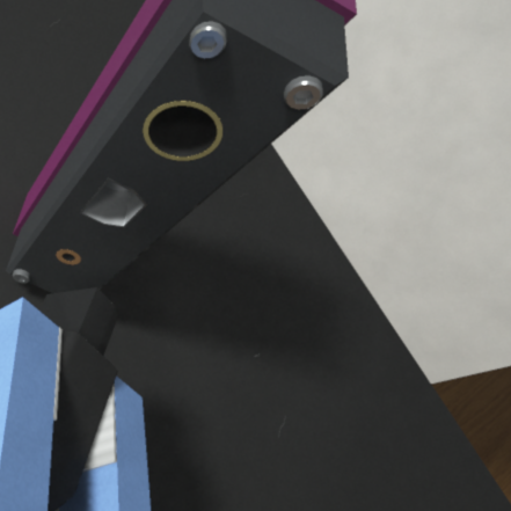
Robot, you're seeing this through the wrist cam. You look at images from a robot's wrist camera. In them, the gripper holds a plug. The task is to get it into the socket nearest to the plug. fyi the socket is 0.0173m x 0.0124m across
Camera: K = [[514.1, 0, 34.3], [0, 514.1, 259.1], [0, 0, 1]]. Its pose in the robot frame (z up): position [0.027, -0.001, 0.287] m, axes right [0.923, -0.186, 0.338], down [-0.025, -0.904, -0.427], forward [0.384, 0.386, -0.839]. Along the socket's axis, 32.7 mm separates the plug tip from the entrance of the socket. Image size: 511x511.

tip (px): [85, 304]
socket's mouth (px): [114, 206]
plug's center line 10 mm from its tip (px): [71, 338]
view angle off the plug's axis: 61.2 degrees
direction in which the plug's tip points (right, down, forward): [0.39, -0.76, 0.51]
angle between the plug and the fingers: 22.2 degrees
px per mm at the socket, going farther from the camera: 2.3
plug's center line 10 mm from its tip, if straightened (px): [76, 340]
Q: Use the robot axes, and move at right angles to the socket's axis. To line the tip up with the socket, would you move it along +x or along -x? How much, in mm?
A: 0.9 mm +x
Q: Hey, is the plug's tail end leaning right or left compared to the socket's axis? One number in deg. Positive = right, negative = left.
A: -7.5
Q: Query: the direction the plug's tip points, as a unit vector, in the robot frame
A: [0.58, 0.82, 0.03]
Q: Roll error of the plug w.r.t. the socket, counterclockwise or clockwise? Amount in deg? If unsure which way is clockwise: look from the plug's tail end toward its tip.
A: 25.8 degrees clockwise
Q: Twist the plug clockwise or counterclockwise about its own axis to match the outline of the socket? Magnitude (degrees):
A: 25.8 degrees counterclockwise
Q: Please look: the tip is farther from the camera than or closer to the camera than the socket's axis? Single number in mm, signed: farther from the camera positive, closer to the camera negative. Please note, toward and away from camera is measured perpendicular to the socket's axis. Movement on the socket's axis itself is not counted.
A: 0.0
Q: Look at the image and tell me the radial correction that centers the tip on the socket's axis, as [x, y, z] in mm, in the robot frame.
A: [0.9, -0.5, 0.3]
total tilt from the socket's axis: 7.6 degrees
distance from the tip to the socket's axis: 1.1 mm
